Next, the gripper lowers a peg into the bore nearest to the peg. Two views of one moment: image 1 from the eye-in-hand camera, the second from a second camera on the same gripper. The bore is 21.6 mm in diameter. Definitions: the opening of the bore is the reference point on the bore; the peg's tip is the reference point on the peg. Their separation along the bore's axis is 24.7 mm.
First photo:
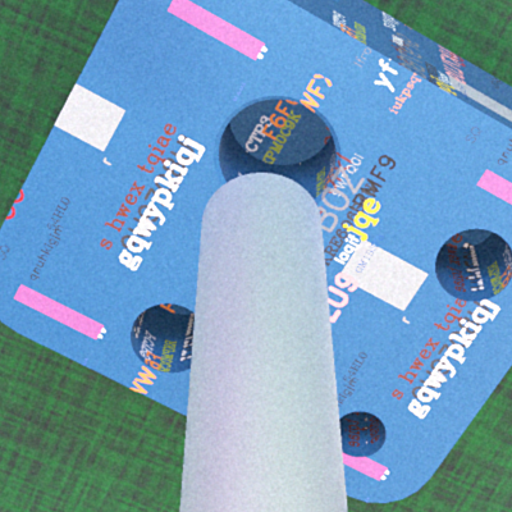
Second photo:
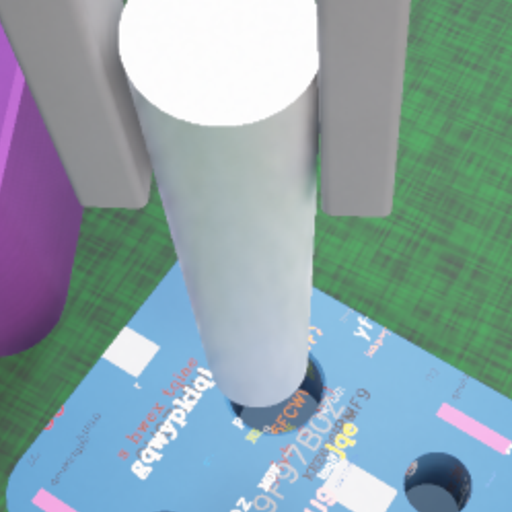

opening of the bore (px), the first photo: (277, 157)
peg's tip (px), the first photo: (261, 227)
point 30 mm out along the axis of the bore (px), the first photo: (270, 218)
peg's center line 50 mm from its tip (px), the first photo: (263, 399)
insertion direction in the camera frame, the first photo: [0.00, -0.41, 0.91]
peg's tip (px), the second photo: (258, 359)
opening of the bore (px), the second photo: (275, 387)
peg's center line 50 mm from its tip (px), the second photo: (247, 264)
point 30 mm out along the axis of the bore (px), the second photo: (266, 332)
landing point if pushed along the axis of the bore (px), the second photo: (266, 402)
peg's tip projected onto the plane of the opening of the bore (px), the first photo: (268, 176)

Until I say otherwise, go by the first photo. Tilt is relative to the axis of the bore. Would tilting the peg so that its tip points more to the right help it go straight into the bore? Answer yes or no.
yes

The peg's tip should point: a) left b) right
b

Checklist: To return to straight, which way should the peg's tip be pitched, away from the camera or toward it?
The tip should be pitched 5° away from the camera.

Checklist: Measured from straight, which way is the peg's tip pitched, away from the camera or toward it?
The tip is pitched 5° toward the camera.

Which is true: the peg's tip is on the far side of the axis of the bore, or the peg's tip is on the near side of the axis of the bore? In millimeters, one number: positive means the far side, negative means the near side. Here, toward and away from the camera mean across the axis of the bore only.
3.8

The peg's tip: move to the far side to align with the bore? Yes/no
no
